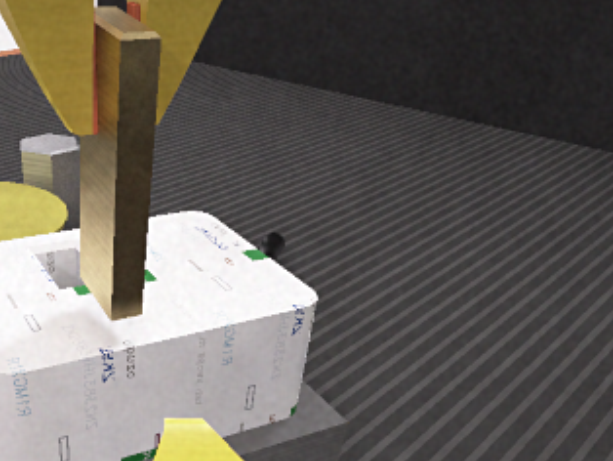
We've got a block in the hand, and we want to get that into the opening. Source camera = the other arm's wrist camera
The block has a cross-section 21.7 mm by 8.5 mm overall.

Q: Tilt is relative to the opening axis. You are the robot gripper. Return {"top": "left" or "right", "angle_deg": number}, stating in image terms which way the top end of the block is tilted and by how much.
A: {"top": "right", "angle_deg": 2.1}
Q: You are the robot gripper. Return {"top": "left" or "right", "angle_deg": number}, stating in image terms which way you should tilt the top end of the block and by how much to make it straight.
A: {"top": "left", "angle_deg": 2.1}
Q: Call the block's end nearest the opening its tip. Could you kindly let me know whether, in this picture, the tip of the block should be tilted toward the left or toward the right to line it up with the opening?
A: The tip should be tilted toward the right.
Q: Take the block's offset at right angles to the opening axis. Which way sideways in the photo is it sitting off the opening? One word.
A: right
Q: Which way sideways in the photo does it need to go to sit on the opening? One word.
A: left
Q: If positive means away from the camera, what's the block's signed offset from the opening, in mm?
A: -33 mm
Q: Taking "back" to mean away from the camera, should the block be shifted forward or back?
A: back
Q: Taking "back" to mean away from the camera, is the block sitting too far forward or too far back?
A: too far forward
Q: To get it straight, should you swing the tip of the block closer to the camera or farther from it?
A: closer
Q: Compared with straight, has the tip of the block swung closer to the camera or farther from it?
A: farther
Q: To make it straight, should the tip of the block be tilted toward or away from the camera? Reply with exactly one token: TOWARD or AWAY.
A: TOWARD
